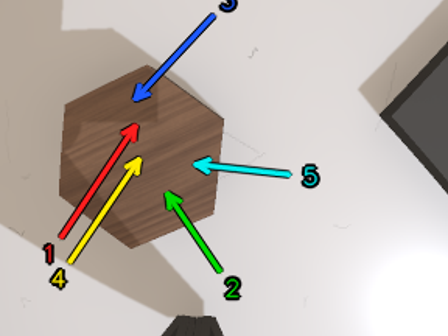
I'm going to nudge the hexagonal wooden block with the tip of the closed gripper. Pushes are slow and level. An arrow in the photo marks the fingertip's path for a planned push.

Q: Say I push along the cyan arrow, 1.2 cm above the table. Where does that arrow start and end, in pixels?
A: From [288, 174] to [196, 164]

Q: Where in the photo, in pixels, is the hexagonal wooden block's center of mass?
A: [143, 155]

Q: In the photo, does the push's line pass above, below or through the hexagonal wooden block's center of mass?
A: Through it

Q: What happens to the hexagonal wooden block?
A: It slides along with almost no turn.
